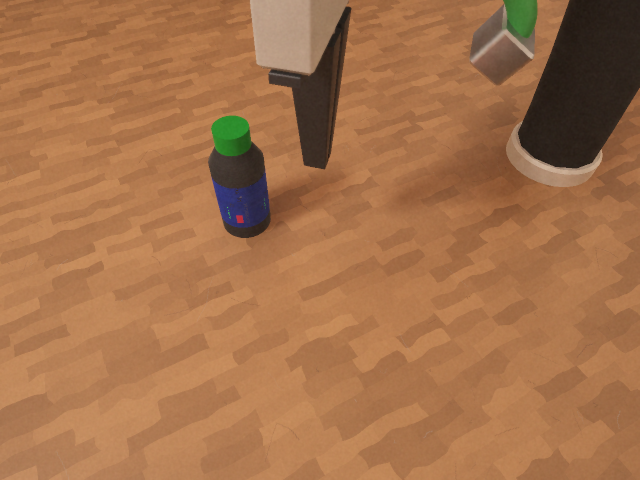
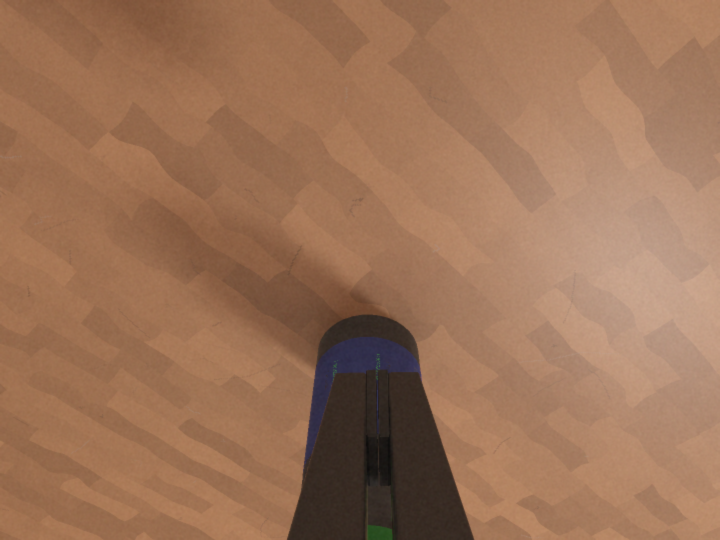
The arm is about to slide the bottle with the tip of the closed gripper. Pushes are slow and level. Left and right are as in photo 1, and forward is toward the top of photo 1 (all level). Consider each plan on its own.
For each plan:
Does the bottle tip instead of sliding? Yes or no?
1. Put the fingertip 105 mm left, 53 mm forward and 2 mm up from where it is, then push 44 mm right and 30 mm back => Yes
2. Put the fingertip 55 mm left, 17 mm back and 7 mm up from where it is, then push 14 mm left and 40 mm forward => Yes
